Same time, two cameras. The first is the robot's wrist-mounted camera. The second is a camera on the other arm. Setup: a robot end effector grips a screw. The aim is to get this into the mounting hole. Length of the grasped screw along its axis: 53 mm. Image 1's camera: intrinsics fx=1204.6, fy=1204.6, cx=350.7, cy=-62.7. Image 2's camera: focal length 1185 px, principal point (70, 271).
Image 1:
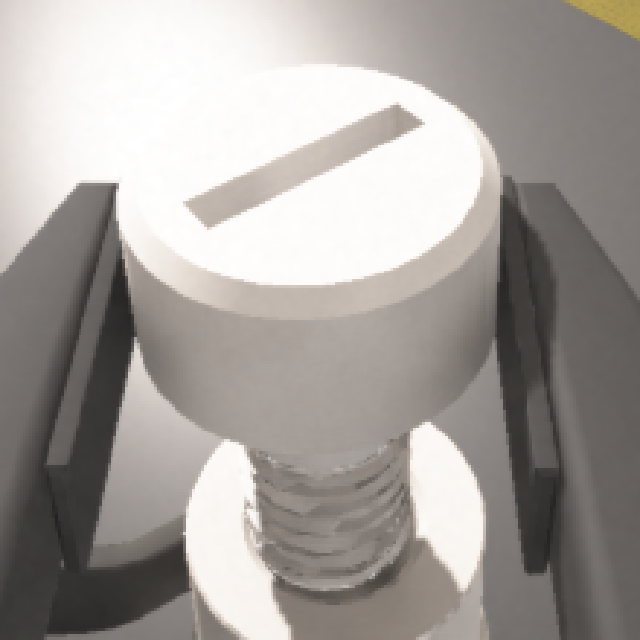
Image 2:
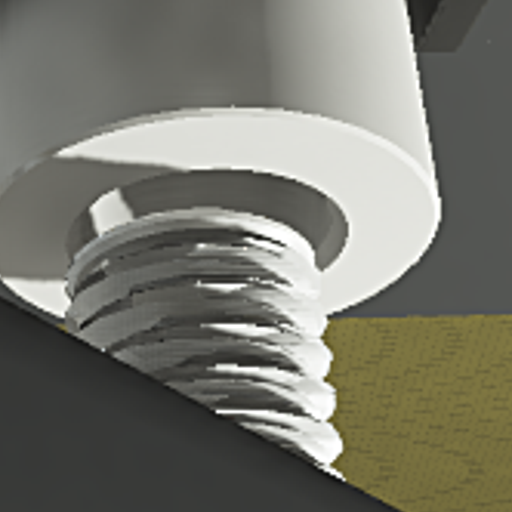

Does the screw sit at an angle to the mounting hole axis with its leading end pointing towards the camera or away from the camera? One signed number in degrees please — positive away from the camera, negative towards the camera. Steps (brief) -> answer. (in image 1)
If it were straight, the screw would be seen about 35° from end-on
It's seen about 37° from end-on
Its back end leans 37 - 35 = 2° away from the camera, so its leading end points towards the camera
Final answer: -2

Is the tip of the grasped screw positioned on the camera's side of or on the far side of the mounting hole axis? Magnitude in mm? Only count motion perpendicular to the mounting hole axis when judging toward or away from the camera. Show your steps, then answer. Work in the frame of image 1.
Image 1: leading end at (329, 516), mounting hole at (335, 514)
Image 2: leading end at (189, 268), mounting hole at (205, 244)
Let g be the gap along the axis, d the offset away from image 1's camera, and s the offset to the right in image 1
s ≈ -0.8 mm
In image 1 it looks -0.2 mm out along the axis: 0.58 g + 0.81 d = -0.2
In image 2 it looks 1.7 mm out along the axis: 0.87 g + 0.32 d + 0.37 s = 1.7
Solving: g = 3.2 mm, d = -2.6 mm
Final answer: Camera's side, 2.6 mm

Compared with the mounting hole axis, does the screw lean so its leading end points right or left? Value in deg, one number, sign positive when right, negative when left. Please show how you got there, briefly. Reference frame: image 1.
Leading end at (329, 516)
50 mm back along its center line: (310, 186)
If it were straight, that would be at (317, 193)
The difference has a component of 6.8 px left
At about 10.05 px/mm, that's 6.8 / 10.05 = 0.7 mm
Its back end leans asin(0.7 / 50) = 1° that way, so its leading end points right
Final answer: 1
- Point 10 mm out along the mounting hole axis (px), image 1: (334, 460)
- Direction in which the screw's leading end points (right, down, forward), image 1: [0.03, 0.88, 0.47]
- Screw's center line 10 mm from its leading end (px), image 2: (198, 386)
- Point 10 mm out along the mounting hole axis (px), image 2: (212, 357)
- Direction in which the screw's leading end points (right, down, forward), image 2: [-0.02, -0.88, 0.47]
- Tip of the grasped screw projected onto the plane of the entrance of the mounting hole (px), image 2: (187, 232)
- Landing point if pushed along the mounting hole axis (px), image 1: (330, 534)
